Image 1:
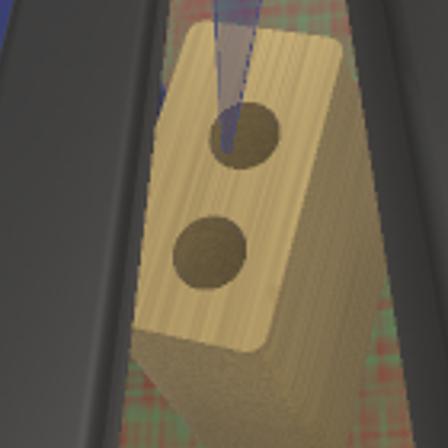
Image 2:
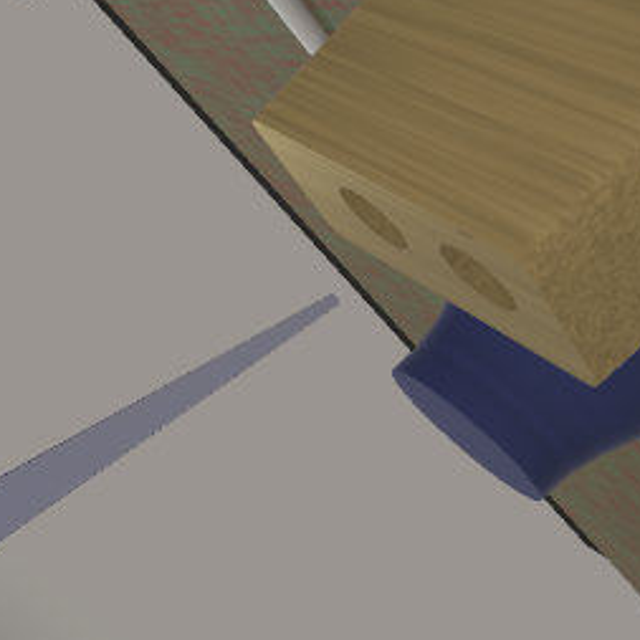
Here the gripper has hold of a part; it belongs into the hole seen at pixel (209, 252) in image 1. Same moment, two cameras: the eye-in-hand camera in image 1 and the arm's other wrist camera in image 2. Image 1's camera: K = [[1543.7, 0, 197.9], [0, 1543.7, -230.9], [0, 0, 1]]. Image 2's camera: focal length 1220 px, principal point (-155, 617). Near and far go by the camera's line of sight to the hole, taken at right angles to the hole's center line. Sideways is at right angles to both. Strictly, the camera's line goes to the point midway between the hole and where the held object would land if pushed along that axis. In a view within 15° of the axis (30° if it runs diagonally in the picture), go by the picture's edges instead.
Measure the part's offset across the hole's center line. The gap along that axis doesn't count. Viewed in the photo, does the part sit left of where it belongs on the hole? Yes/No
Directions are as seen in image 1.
No

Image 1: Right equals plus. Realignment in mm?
-8.8 mm

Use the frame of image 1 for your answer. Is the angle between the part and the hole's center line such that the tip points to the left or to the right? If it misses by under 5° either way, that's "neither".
left

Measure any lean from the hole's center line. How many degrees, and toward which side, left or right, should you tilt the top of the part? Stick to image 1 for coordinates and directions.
14 degrees, left

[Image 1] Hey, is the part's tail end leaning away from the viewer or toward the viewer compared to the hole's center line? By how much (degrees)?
8° toward

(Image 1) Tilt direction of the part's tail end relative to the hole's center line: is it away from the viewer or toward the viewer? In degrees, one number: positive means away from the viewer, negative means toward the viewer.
-8

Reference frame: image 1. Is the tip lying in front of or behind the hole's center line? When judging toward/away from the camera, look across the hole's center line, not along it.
behind

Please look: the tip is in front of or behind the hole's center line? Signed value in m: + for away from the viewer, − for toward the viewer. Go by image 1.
0.0063
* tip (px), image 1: (226, 148)
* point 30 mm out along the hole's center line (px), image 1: (146, 149)
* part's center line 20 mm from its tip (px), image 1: (232, 71)
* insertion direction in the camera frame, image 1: [0.26, 0.64, 0.73]
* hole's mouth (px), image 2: (477, 277)
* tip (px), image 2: (335, 298)
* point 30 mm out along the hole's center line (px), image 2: (261, 486)
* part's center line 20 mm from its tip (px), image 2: (178, 396)
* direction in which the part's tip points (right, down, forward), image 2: [0.84, -0.52, -0.18]
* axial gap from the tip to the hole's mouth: 0.0098 m
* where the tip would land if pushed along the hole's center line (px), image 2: (404, 230)
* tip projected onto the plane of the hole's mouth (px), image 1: (244, 181)
